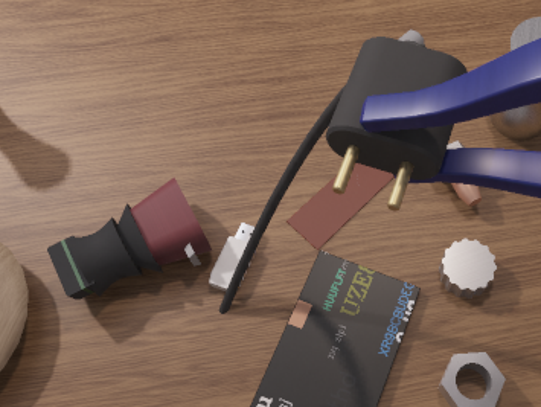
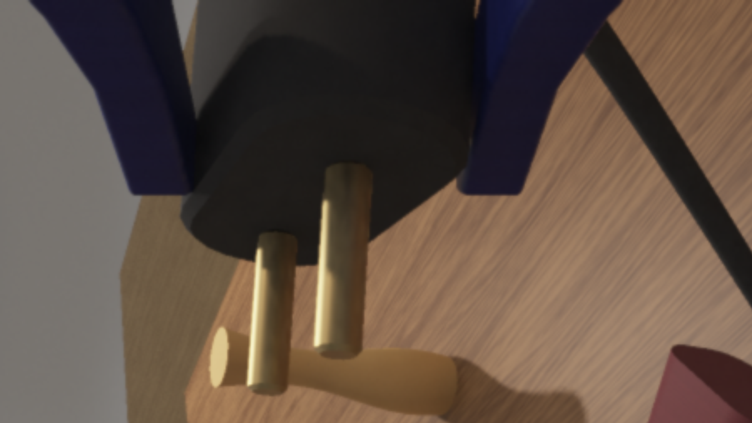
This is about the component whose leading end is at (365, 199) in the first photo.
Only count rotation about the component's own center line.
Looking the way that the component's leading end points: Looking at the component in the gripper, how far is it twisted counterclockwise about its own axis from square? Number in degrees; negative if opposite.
+23
